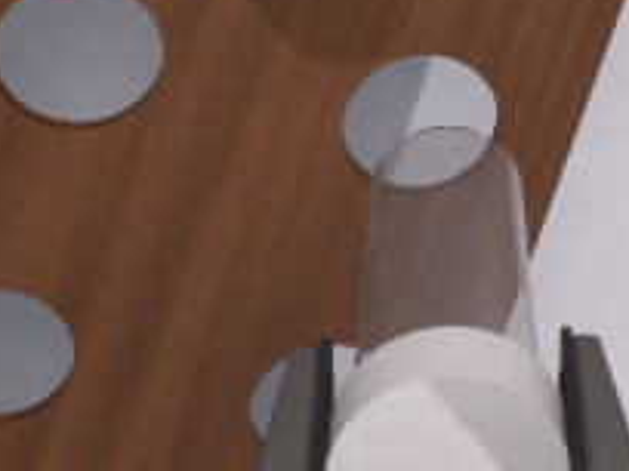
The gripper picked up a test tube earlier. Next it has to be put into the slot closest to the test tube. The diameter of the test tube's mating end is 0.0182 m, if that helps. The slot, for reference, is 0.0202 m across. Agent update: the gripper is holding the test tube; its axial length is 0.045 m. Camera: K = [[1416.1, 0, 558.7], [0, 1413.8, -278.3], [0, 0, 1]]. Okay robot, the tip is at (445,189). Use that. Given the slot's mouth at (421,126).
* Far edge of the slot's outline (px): (432,192)
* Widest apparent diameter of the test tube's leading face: 137 px
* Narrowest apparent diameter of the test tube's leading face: 119 px
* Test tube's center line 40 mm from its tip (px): (447,435)
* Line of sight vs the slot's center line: 30.9°
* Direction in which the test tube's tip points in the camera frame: [-0.08, -0.25, 0.96]
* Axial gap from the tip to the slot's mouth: 14 mm
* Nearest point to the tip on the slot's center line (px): (431,188)
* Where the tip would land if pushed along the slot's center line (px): (434,126)

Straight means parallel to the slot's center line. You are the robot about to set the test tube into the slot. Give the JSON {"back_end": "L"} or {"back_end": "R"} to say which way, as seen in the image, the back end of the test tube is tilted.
{"back_end": "L"}

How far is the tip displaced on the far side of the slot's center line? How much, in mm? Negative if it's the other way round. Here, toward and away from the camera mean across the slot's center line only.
0
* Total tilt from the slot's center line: 5.5°
